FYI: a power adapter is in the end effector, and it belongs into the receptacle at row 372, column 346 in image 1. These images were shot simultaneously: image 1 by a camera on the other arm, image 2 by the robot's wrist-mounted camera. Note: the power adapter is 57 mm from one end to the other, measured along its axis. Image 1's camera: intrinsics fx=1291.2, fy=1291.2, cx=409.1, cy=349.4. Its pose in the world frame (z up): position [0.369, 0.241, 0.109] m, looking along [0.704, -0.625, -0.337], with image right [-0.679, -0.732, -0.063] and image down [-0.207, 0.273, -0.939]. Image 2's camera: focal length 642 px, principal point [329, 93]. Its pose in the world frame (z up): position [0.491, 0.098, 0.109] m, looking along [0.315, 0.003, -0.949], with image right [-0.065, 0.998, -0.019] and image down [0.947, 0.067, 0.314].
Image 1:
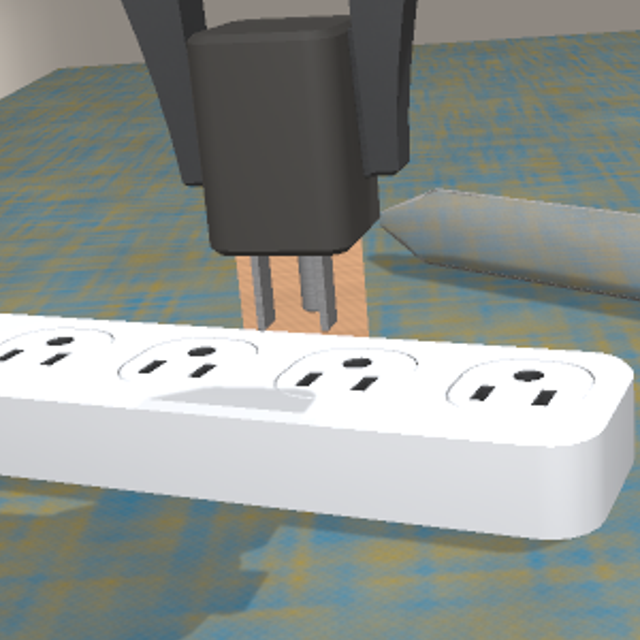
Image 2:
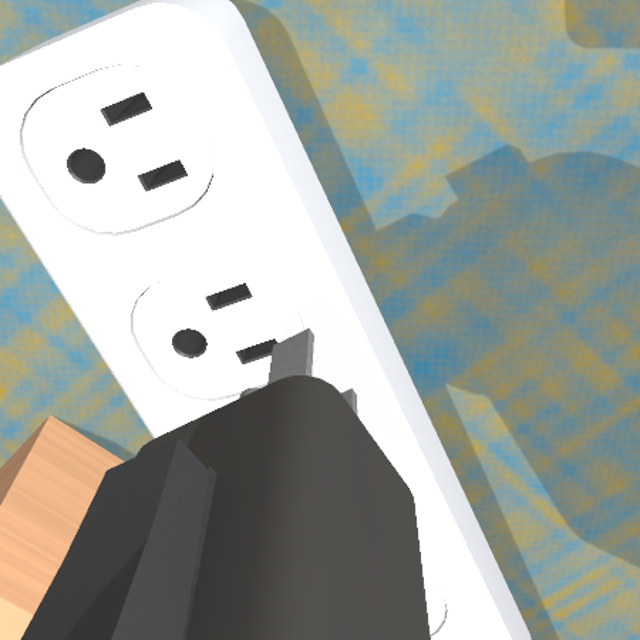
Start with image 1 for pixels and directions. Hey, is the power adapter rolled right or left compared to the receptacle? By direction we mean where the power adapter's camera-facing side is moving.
Right
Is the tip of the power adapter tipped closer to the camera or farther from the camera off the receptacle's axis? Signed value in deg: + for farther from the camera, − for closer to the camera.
0
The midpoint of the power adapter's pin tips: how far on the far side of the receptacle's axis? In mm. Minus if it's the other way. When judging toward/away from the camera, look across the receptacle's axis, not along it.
-12.9
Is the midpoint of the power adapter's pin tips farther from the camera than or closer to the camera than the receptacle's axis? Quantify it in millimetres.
Closer, 12.9 mm
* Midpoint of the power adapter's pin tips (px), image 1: [305, 318]
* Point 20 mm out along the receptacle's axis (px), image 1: [338, 282]
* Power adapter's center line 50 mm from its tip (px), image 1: [281, 62]
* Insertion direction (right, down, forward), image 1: [0.06, 0.94, 0.34]
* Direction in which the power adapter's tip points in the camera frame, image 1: [0.06, 0.94, 0.34]
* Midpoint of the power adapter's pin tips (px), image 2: [287, 382]
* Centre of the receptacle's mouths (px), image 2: [218, 333]
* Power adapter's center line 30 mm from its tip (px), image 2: [264, 585]
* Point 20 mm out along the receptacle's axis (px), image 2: [194, 421]
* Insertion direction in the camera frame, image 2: [0.02, -0.31, 0.95]
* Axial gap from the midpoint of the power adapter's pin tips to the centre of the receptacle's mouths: 17.0 mm
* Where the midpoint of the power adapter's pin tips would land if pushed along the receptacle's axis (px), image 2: [294, 311]
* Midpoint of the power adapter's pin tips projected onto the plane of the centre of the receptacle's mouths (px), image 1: [313, 398]
